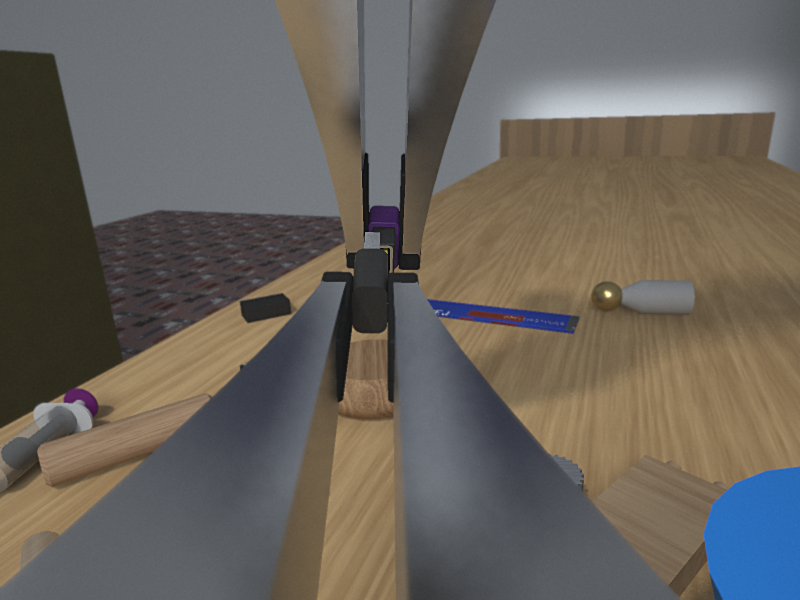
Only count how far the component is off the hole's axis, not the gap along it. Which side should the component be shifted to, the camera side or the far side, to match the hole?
The far side, 11.4 mm.
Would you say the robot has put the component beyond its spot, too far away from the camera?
No
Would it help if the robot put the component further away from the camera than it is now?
Yes
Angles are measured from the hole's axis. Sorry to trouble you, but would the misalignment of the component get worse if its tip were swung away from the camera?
No
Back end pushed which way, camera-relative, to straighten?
Toward the camera.
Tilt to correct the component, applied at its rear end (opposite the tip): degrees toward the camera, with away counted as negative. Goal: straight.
3°
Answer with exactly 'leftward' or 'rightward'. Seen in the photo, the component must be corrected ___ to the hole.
rightward
